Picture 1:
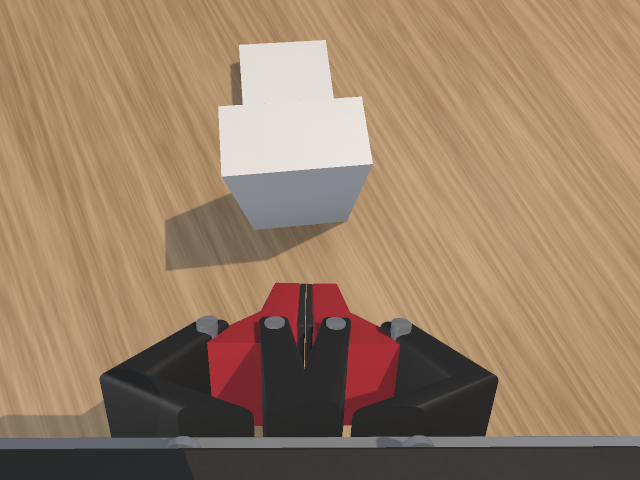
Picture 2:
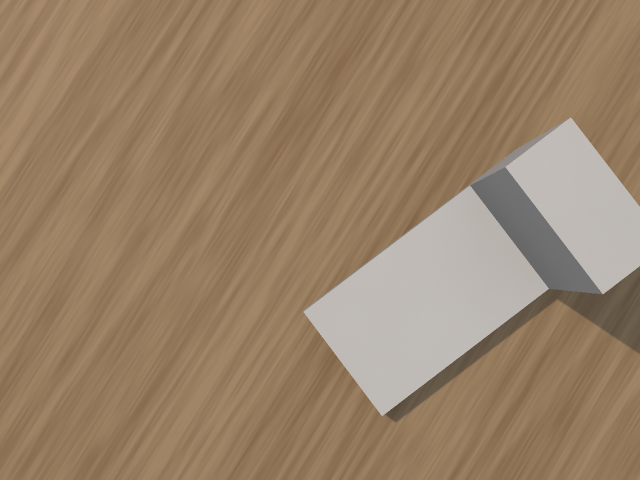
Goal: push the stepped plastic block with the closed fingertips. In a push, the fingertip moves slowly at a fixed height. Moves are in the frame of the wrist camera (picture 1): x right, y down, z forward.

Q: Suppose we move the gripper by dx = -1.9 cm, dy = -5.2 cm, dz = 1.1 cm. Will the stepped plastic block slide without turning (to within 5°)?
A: No

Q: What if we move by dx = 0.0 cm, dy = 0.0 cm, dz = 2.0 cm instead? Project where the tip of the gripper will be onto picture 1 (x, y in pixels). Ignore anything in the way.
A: [307, 303]

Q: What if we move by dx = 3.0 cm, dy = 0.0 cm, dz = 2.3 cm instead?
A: [382, 301]

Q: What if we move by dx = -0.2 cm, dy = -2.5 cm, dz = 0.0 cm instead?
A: [298, 237]

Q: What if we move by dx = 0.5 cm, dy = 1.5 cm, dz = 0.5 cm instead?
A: [322, 355]

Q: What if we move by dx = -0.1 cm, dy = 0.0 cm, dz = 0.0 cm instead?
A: [302, 315]

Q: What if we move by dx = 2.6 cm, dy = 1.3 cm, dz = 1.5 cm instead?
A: [378, 342]
